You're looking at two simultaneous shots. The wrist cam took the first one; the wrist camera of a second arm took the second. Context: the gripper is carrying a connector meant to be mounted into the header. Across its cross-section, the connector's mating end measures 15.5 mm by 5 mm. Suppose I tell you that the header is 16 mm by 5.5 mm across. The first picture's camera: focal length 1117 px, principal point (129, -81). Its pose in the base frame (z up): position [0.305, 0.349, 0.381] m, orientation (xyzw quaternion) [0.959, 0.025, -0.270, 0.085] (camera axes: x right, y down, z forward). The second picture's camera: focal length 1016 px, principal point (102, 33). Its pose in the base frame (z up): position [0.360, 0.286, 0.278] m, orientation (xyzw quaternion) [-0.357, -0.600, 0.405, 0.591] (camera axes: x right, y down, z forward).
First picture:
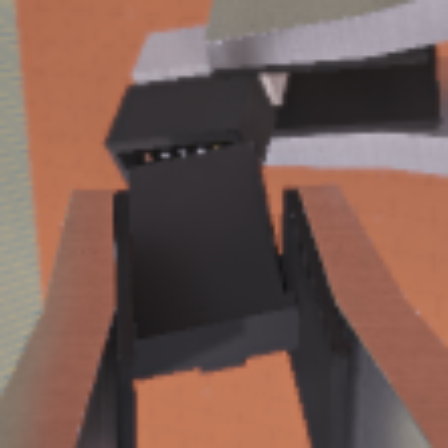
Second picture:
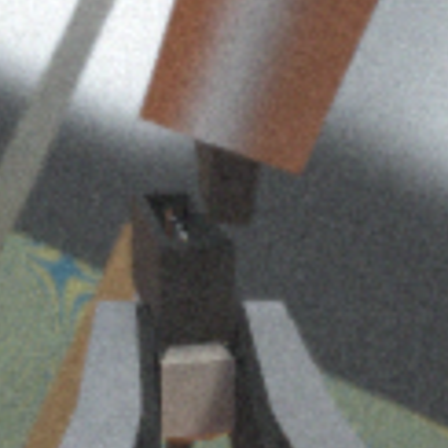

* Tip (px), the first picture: (194, 169)
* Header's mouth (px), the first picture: (180, 162)
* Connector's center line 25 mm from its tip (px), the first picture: (214, 335)
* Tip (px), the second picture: (220, 181)
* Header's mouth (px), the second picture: (178, 214)
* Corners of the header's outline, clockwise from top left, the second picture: (142, 194), (186, 191), (219, 238), (170, 241)
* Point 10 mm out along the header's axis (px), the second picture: (178, 130)
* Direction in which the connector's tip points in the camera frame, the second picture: [-0.06, 0.87, 0.48]
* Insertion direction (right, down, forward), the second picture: [0.01, 0.99, 0.17]
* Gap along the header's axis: 5.4 mm
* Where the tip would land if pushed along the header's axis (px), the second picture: (220, 227)
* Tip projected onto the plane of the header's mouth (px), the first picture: (204, 137)
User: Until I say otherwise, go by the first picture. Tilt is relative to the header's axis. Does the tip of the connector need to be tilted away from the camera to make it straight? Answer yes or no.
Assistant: no
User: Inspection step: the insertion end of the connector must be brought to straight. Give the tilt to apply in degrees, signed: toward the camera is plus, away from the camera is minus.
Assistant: 13°
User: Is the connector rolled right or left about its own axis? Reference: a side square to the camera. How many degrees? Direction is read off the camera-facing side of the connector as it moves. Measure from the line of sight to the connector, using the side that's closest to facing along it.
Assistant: Left, 8°
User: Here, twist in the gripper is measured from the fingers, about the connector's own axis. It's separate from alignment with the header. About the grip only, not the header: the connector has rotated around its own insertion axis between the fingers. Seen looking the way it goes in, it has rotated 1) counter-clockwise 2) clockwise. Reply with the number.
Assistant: 1
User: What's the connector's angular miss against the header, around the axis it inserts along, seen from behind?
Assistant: 8 degrees clockwise
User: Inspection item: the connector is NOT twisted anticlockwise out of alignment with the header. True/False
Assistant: True
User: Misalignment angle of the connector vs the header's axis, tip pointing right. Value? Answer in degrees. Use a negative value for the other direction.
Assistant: -16
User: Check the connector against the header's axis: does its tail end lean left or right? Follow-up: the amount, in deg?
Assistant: Right, 16°
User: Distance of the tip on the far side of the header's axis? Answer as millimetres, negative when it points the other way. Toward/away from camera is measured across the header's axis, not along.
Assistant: -5.8
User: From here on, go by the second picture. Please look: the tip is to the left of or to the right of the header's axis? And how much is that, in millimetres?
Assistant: Right, 4.7 mm
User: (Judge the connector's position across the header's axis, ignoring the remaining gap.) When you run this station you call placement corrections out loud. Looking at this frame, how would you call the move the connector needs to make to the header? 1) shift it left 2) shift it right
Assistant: 1
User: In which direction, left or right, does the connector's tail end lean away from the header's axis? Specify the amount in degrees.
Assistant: Right, 6°
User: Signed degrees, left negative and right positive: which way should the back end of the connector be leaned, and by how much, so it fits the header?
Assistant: -6°
